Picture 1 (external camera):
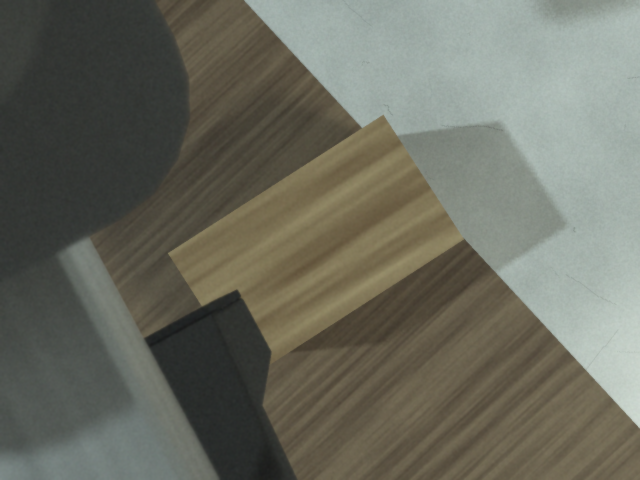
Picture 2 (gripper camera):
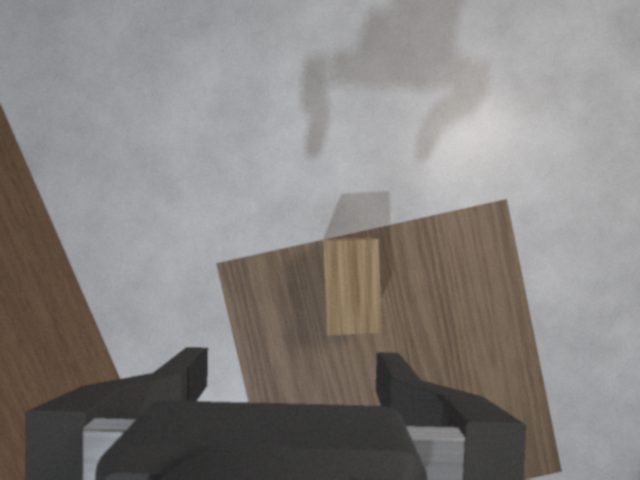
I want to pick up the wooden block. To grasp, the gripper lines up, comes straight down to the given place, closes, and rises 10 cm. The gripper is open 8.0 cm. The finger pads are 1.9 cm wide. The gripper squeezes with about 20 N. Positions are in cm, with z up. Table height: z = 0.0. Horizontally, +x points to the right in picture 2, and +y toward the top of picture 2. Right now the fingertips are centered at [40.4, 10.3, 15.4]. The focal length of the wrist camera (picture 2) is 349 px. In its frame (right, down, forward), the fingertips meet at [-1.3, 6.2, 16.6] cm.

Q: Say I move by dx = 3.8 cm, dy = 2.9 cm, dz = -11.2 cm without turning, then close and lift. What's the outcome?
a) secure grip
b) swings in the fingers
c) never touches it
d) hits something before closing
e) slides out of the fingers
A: a
